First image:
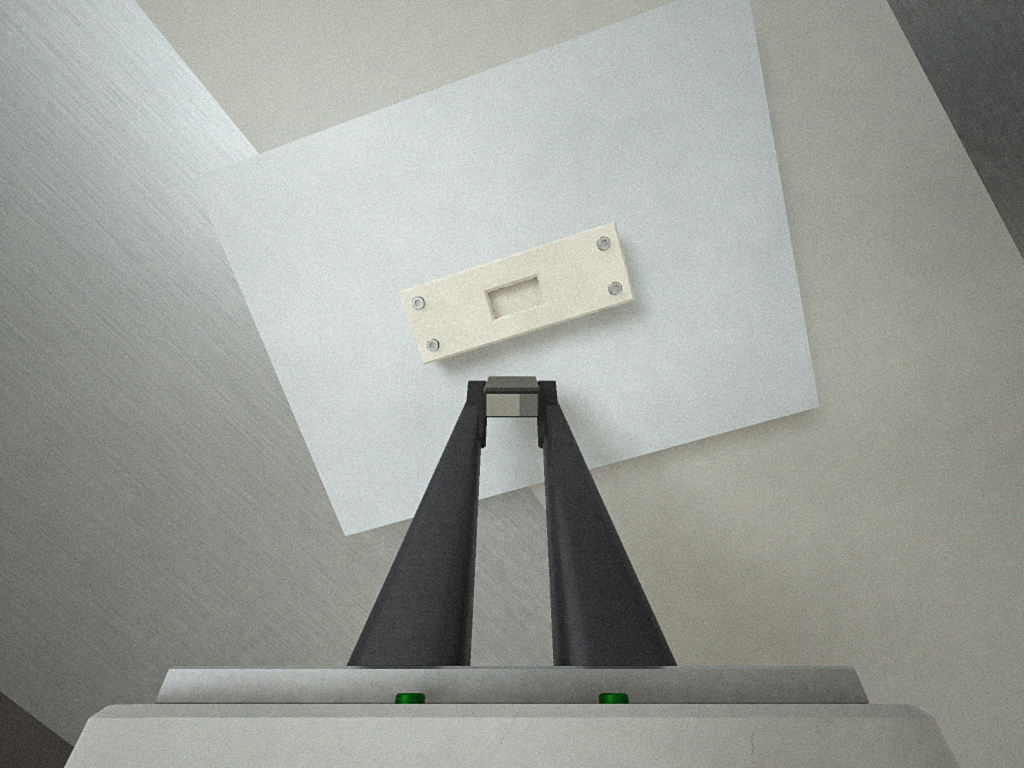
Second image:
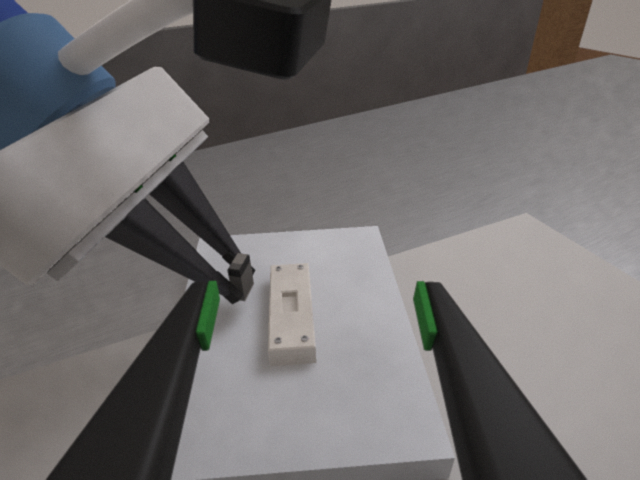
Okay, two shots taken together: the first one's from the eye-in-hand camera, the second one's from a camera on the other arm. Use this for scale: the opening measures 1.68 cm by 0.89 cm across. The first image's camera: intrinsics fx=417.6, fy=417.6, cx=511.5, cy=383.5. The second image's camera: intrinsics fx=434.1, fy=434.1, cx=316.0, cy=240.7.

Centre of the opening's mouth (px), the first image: [516, 298]
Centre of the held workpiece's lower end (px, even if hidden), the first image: [512, 386]
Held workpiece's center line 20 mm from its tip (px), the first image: [512, 400]
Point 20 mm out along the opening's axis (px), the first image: [514, 298]
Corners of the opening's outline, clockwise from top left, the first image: [486, 292], [537, 276], [545, 303], [495, 319]
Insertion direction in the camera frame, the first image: [0.03, -0.20, 0.98]
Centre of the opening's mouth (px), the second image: [289, 300]
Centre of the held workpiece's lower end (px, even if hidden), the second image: [243, 292]
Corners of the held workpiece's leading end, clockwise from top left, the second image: [243, 284], [252, 285], [244, 301], [234, 299]
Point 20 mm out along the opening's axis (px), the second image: [286, 274]
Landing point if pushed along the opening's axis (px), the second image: [244, 292]
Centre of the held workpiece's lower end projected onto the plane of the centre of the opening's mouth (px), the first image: [512, 386]
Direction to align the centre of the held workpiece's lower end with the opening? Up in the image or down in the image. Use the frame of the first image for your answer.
Up
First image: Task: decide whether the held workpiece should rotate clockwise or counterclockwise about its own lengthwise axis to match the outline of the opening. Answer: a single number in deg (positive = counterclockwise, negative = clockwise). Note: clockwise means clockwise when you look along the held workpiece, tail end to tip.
17
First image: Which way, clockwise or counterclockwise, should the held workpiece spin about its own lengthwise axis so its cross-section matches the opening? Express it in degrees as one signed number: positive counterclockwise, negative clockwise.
17
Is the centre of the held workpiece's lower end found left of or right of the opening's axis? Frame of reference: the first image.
Left
